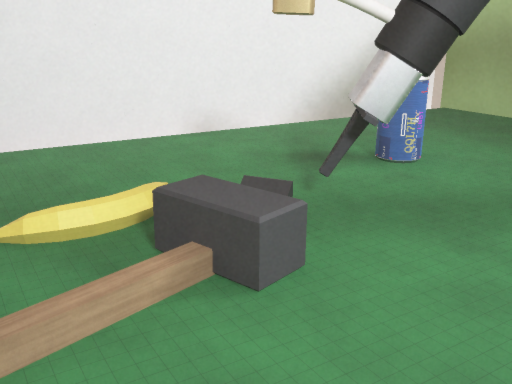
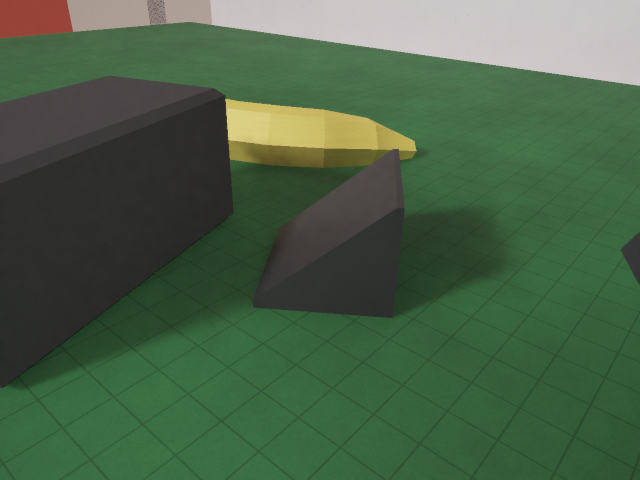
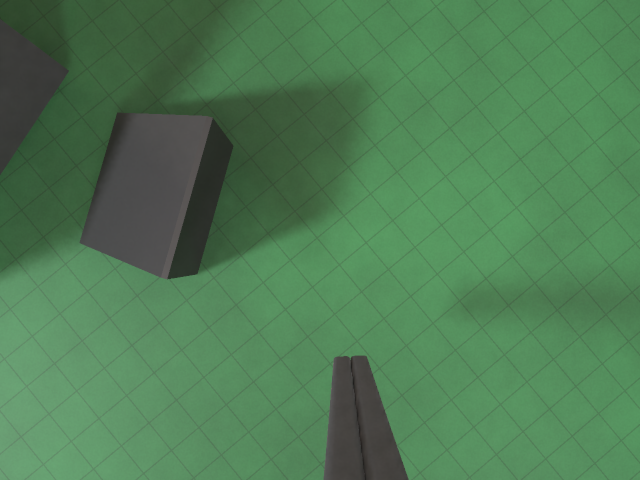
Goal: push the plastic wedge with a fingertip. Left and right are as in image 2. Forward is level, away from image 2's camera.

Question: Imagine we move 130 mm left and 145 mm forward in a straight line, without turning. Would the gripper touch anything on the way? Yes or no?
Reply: Yes
